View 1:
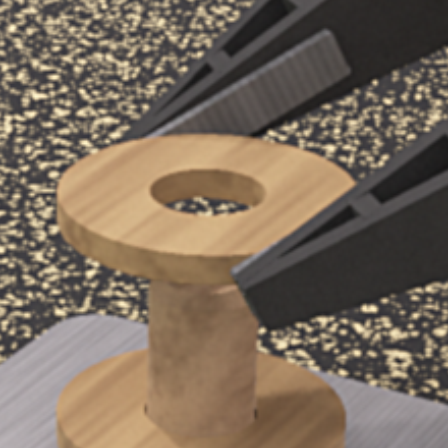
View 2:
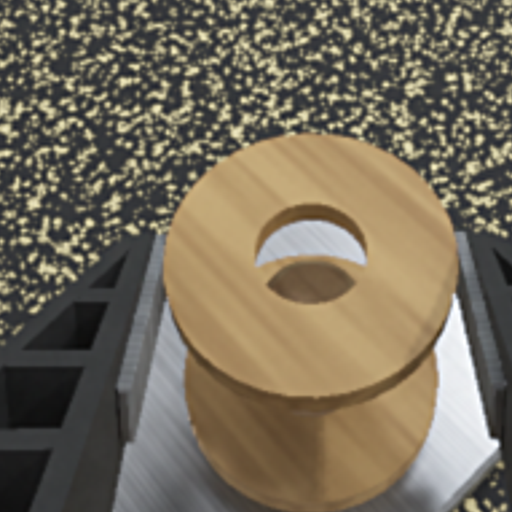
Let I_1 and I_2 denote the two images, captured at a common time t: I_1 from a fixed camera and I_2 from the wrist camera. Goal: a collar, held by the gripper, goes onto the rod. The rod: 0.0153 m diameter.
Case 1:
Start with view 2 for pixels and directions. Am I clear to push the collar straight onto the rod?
Yes. It's lined up and straight, so slide it straight on.
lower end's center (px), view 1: (207, 221)
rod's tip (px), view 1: (204, 275)
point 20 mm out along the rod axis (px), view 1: (208, 140)
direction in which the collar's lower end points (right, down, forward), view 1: [0.01, 0.90, 0.43]
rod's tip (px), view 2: (311, 298)
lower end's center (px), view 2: (311, 269)
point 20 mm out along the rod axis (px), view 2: (310, 220)
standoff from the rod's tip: 8 mm
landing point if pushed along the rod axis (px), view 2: (311, 299)
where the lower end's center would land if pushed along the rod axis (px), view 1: (205, 275)
